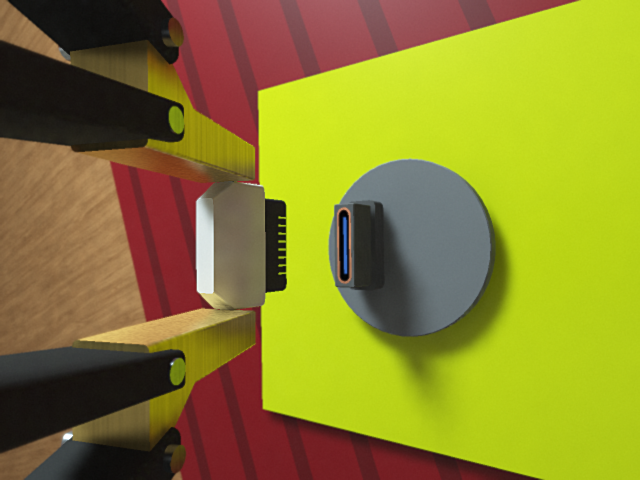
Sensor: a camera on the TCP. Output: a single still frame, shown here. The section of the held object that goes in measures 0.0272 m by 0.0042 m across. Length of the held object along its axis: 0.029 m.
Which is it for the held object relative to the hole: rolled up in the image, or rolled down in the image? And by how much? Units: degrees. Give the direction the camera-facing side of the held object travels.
down, 1°
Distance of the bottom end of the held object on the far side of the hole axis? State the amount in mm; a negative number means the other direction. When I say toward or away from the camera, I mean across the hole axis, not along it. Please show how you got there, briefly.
Leading end at (281, 245), hole at (344, 245)
Gap along the axis ≈ 44.6 mm
Pushed straight in, it lands at (358, 245)
Its miss has a component of 14.2 px towards the camera
Scale that way ≈ 2.23 px/mm
Offset = 14.2 / 2.23 = 6.4 mm
So: -6.4
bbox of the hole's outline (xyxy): [338, 210, 349, 280]
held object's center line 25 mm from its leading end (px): (218, 245)
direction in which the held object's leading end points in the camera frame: [0.58, -0.01, 0.82]
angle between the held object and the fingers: 19°
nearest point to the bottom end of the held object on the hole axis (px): (265, 245)
